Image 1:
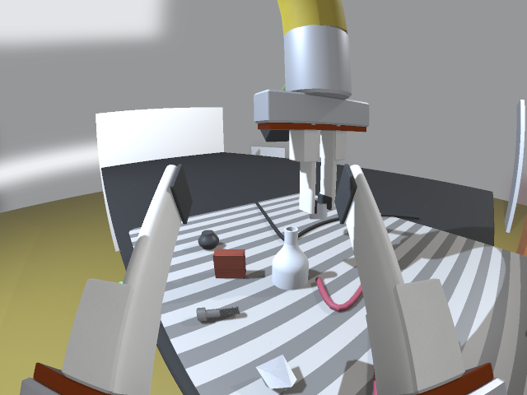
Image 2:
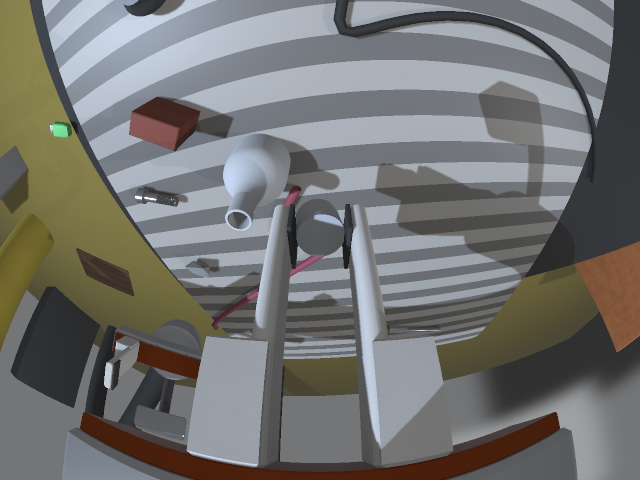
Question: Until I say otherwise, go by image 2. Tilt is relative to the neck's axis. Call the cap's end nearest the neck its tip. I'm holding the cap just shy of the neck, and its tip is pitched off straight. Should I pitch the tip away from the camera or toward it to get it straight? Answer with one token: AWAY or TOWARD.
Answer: TOWARD
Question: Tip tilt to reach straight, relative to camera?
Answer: 15° toward the camera.
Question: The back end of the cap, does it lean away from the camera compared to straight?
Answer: No
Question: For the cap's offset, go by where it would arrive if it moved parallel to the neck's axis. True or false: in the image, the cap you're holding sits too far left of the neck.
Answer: False
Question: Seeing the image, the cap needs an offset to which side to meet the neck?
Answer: The left
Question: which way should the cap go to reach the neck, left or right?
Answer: left
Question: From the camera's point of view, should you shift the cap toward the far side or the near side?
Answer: The far side
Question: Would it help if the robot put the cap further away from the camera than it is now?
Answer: Yes
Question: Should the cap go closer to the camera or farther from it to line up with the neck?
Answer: Farther
